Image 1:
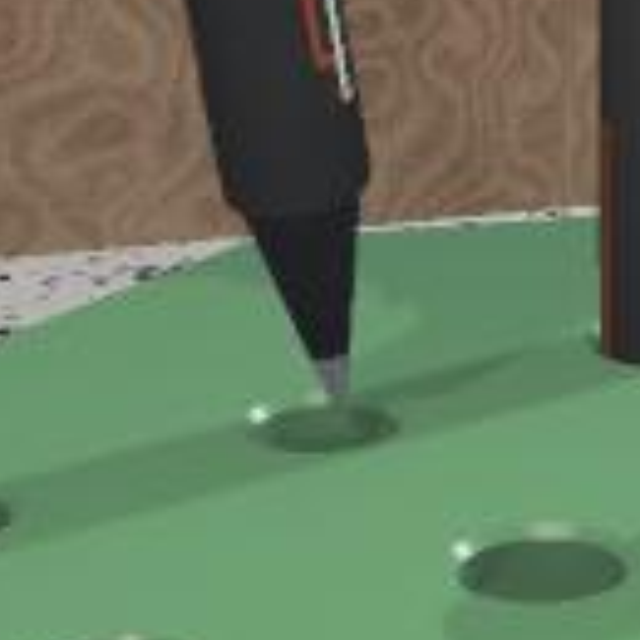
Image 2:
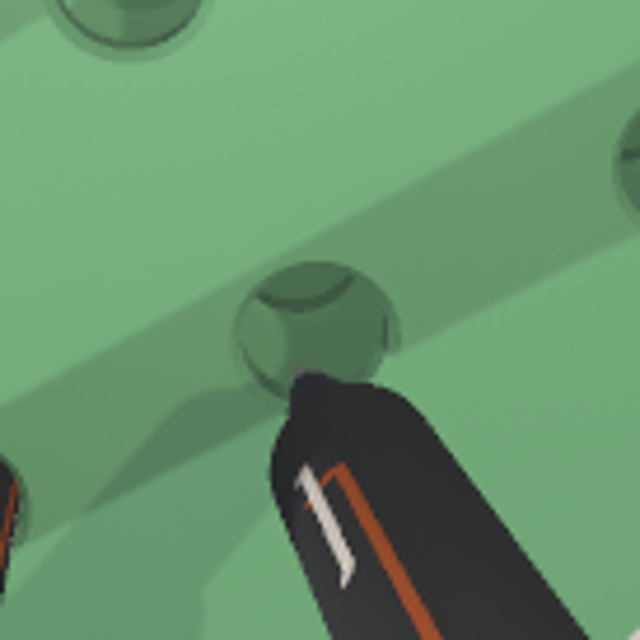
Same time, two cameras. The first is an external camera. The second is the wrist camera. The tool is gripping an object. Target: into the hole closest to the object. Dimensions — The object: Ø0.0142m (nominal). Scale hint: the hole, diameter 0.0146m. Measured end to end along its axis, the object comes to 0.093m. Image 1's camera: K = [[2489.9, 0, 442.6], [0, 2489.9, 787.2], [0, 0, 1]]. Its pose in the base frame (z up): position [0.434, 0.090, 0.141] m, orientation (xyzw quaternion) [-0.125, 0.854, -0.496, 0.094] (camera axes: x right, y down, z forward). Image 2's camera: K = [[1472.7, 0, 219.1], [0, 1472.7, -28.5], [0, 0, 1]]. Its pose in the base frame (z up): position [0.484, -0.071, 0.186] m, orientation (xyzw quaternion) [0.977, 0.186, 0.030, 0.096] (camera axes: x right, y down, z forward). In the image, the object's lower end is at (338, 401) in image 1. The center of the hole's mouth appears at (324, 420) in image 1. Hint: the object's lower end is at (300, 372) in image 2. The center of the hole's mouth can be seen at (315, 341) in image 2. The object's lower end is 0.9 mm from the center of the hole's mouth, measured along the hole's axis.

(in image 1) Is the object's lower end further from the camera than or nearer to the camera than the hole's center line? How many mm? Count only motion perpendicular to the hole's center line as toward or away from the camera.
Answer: further, 2.8 mm
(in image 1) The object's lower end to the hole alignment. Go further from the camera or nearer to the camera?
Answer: nearer
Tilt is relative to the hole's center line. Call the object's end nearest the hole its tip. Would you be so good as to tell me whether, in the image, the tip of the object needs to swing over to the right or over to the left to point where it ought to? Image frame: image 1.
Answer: It needs to swing 6.5° over to the left.
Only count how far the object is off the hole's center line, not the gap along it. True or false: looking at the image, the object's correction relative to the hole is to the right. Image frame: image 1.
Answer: False
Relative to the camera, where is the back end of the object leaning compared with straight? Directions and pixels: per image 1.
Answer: Toward the camera
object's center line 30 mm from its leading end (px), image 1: (284, 114)
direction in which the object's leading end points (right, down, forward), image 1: [0.14, 0.79, 0.60]
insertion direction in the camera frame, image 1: [0.04, 0.87, 0.49]
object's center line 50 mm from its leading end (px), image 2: (449, 636)
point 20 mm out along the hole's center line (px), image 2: (336, 446)
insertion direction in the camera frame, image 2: [-0.02, -0.20, 0.98]
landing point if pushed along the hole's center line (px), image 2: (299, 367)
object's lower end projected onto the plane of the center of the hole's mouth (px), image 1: (338, 410)
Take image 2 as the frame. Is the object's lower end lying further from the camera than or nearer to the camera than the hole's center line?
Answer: further
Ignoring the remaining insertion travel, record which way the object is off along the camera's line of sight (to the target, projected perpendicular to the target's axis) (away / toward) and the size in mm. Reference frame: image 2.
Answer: Away, 2.4 mm
